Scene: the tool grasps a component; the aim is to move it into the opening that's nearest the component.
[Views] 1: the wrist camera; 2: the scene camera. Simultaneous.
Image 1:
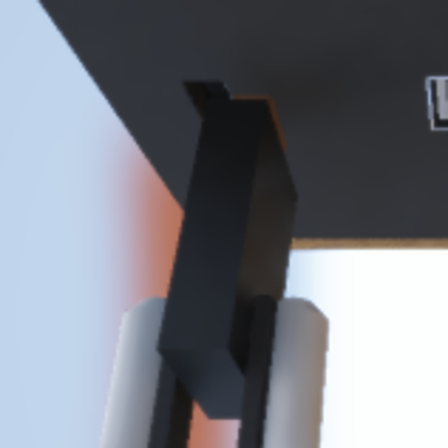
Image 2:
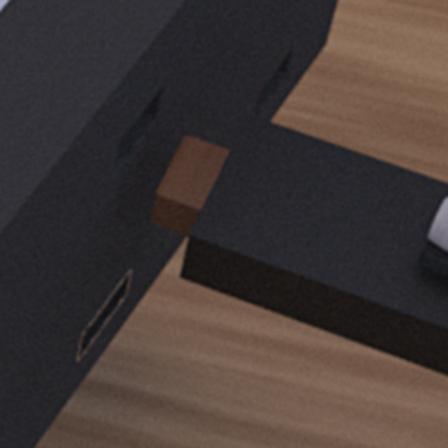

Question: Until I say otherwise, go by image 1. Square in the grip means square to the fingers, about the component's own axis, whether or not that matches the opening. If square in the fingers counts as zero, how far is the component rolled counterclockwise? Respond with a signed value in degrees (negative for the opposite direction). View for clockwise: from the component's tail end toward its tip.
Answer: 0
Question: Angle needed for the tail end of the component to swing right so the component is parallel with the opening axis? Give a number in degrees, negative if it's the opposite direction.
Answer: +2
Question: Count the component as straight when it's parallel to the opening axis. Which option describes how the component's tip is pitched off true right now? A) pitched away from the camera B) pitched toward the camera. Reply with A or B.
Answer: A
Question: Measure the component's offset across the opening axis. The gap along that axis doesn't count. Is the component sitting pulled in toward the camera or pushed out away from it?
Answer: Pulled in toward the camera, 4.3 mm.
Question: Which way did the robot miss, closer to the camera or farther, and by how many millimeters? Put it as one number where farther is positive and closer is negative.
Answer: -4.3 mm
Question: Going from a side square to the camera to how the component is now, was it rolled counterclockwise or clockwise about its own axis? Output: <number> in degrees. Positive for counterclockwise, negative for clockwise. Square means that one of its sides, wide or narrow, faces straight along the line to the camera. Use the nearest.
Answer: +19
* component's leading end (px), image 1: (260, 118)
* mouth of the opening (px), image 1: (213, 104)
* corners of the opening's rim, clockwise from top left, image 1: (182, 82), (222, 82), (242, 124), (204, 124)
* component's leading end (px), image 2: (167, 178)
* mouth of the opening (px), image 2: (138, 130)
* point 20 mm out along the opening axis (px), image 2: (302, 207)
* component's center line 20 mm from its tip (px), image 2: (337, 238)
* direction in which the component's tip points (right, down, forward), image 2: [-0.91, -0.34, 0.25]
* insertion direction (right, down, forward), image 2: [-0.84, -0.43, 0.32]
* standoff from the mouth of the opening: 3.7 mm
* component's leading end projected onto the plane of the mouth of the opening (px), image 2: (138, 164)
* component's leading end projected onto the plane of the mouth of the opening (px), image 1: (263, 96)
